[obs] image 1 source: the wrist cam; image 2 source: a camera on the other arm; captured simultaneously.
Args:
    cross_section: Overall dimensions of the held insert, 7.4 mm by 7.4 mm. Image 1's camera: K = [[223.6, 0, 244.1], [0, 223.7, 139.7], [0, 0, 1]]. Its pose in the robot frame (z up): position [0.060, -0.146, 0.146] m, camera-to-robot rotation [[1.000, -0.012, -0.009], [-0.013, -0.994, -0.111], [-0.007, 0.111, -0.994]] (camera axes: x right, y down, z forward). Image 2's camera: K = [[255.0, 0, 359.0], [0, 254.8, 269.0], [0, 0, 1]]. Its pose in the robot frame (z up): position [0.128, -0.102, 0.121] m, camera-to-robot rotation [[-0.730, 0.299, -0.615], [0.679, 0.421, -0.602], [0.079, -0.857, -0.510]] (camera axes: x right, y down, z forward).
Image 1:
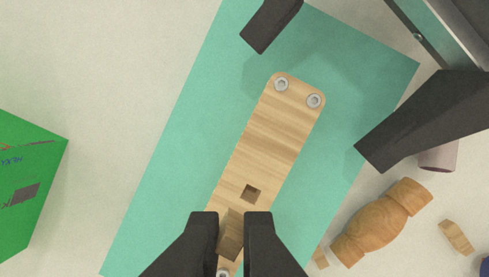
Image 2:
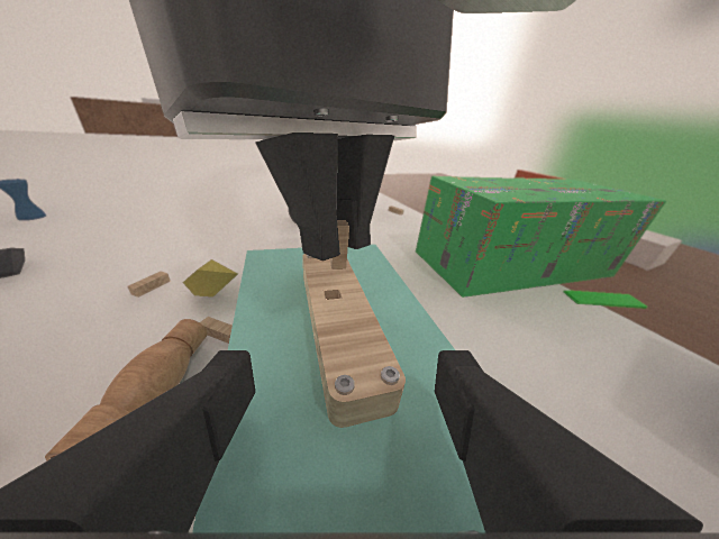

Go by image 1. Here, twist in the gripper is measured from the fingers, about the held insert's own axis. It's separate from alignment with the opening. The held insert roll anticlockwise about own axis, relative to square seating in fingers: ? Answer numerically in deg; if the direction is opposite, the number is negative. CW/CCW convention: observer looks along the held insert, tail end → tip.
-30
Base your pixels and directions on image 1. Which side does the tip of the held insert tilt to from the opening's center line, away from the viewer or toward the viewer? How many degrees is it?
3 degrees away
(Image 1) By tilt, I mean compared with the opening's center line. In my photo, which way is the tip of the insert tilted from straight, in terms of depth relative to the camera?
Away from the camera
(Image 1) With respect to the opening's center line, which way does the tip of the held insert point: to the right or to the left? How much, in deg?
1 degree left
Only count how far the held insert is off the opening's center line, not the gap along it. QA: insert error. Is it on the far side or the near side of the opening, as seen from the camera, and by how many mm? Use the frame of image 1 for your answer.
Far side, 6.9 mm
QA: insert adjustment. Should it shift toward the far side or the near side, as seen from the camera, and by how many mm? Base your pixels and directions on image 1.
Near side, 6.9 mm
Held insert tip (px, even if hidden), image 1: [232, 218]
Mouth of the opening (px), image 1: [250, 194]
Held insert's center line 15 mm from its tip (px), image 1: [230, 234]
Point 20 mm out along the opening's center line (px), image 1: [251, 213]
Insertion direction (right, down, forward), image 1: [0.01, -0.11, 0.99]
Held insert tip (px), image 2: [338, 265]
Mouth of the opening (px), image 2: [332, 293]
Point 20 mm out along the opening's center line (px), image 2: [333, 259]
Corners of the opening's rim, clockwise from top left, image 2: [323, 290], [338, 288], [341, 297], [326, 299]
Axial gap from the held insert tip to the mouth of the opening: 10.7 mm
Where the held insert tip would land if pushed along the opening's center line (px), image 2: [337, 282]
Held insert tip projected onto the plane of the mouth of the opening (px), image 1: [233, 207]
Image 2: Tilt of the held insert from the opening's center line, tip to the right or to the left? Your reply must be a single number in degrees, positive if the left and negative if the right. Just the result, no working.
+1
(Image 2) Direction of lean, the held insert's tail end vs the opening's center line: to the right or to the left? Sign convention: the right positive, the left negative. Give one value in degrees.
+1
